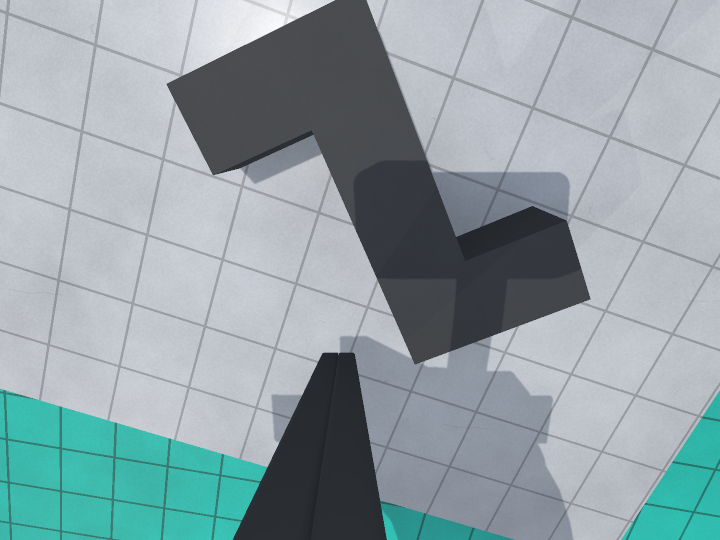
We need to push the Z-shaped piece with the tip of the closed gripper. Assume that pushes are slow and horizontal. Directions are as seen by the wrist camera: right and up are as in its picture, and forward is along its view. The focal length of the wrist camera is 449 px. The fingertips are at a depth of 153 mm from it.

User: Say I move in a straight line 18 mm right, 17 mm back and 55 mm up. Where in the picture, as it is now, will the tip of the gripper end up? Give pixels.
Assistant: (394, 189)

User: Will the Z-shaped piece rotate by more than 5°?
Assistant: Yes.

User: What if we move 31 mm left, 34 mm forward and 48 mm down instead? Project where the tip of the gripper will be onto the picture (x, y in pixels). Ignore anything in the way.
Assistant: (268, 460)
